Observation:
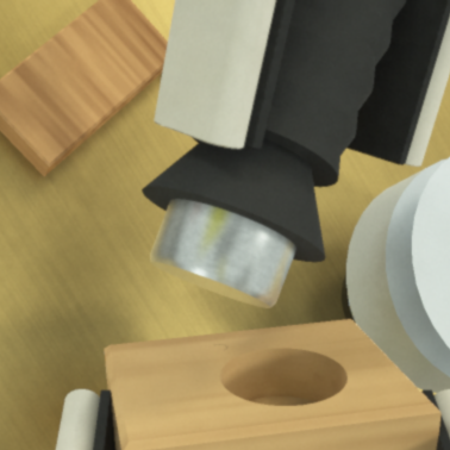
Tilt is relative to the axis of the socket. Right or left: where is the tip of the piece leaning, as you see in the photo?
left
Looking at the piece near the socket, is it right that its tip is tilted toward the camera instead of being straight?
Yes
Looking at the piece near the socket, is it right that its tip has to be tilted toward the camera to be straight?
No
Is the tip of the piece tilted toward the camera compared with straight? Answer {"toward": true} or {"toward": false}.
{"toward": true}
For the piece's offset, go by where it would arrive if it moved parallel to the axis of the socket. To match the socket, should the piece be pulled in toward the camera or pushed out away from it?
Pushed out
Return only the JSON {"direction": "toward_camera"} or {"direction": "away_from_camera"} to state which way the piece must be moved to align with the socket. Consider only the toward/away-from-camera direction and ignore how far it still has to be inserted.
{"direction": "away_from_camera"}
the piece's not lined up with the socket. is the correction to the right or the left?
to the right
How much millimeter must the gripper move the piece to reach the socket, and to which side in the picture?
12 mm to the right
